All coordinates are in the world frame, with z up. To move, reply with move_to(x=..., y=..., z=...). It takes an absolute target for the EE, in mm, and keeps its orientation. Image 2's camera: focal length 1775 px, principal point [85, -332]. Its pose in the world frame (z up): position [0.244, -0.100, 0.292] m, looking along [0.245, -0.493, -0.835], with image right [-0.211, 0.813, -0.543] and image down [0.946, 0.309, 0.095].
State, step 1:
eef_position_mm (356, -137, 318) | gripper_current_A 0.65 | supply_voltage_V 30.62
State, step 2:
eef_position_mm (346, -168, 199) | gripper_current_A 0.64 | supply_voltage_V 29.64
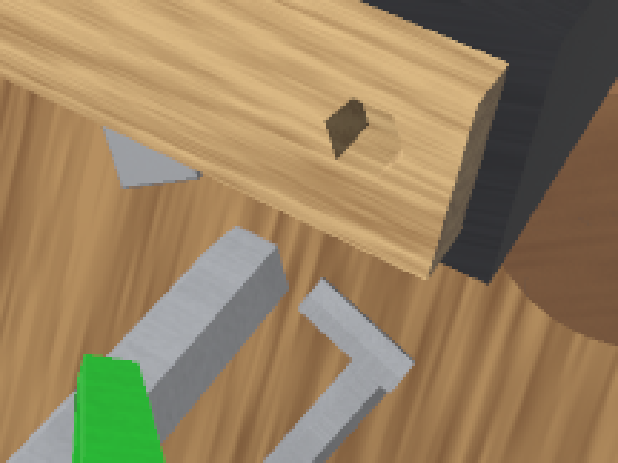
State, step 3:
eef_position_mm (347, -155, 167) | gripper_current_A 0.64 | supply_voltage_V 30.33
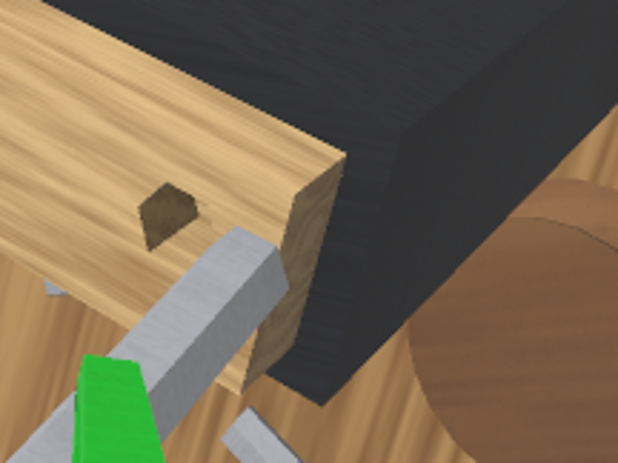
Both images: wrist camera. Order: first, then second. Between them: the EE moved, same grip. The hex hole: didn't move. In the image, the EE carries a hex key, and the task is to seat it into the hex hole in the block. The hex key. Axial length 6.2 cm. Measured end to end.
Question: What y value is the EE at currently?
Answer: -155 mm
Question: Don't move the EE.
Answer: move_to(x=347, y=-155, z=167)
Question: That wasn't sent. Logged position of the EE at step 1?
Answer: (356, -137, 318)
